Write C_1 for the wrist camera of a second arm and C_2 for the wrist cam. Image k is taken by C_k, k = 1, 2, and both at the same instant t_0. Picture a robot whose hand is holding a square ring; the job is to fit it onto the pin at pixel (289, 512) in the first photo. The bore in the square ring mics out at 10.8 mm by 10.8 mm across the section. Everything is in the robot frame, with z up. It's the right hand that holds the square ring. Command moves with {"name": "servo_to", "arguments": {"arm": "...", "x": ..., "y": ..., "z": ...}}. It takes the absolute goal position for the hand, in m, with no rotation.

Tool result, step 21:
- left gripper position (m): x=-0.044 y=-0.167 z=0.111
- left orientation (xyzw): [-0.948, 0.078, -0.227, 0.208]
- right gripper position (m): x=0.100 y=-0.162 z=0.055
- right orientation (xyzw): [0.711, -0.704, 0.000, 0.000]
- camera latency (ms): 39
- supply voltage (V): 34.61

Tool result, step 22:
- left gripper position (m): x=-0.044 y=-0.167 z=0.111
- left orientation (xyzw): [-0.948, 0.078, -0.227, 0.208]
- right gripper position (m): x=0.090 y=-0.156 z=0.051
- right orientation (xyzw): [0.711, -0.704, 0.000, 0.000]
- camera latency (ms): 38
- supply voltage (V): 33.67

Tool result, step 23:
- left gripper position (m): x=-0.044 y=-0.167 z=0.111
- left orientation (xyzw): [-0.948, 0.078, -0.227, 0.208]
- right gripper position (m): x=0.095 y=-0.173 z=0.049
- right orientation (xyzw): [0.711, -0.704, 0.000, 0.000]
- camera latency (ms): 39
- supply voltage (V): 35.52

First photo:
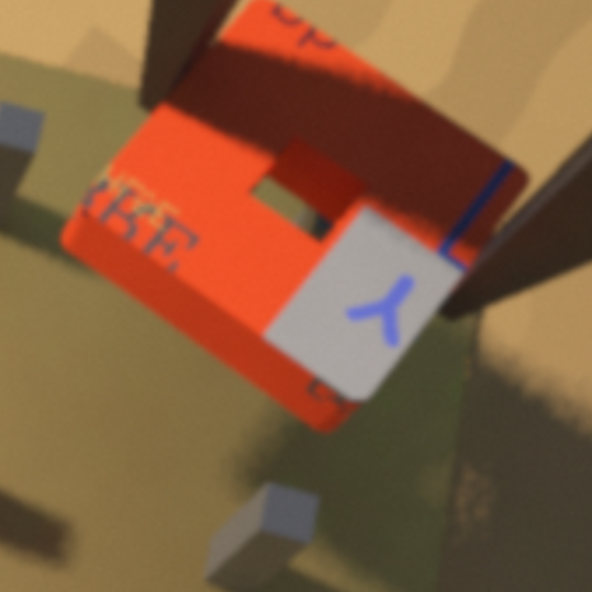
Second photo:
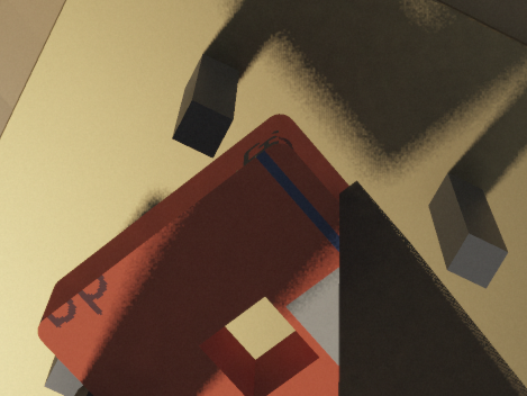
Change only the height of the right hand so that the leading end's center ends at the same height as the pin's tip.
{"name": "servo_to", "arguments": {"arm": "right", "x": 0.095, "y": -0.173, "z": 0.031}}
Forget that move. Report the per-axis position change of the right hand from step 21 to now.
x=-0.005 y=-0.011 z=-0.006
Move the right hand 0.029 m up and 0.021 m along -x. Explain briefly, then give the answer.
Now at x=0.095 y=-0.173 z=0.049
Move by x=-0.021 y=0.000 z=0.029
x: 0.095 - 0.021 = 0.074
y: -0.173 + 0.000 = -0.173
z: 0.049 + 0.029 = 0.078
So: {"name": "servo_to", "arguments": {"arm": "right", "x": 0.074, "y": -0.173, "z": 0.078}}
